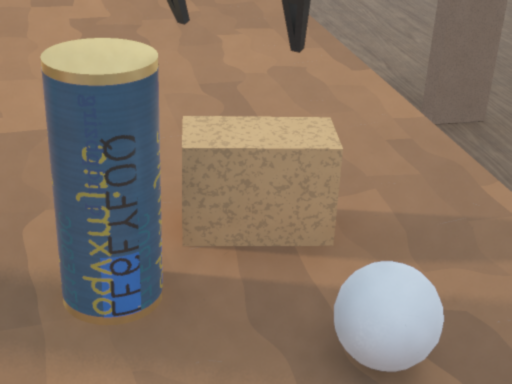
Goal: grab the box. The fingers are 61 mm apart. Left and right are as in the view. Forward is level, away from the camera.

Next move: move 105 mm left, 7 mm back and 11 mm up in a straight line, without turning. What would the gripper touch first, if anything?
Nothing
